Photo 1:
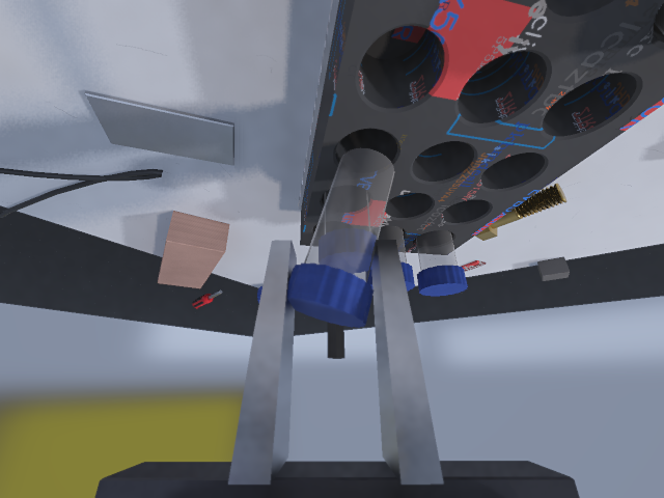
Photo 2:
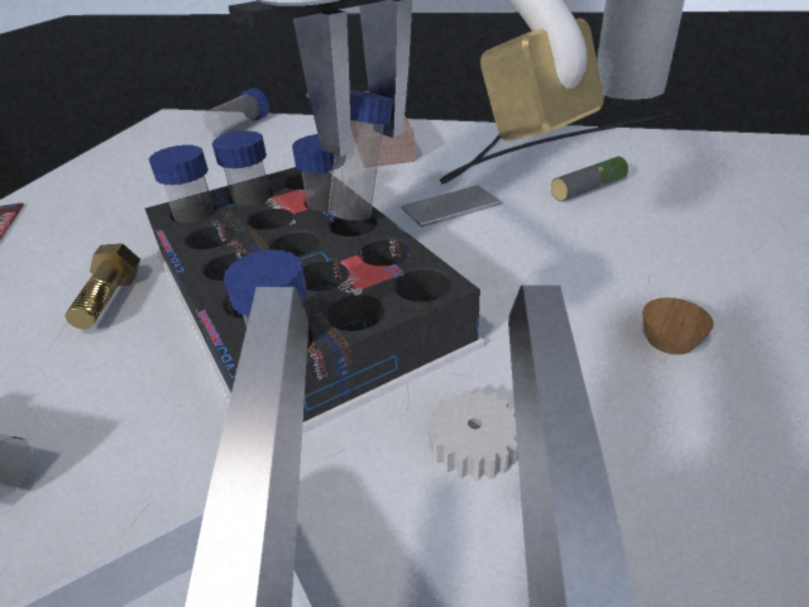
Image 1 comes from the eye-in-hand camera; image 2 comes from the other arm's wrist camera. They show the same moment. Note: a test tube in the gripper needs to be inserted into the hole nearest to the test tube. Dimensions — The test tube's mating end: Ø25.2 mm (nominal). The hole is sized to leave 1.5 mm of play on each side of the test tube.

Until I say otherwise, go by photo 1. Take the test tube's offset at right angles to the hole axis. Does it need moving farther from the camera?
No.

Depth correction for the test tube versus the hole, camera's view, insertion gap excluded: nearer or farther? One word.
nearer

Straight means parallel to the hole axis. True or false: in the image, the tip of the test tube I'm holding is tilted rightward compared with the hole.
True
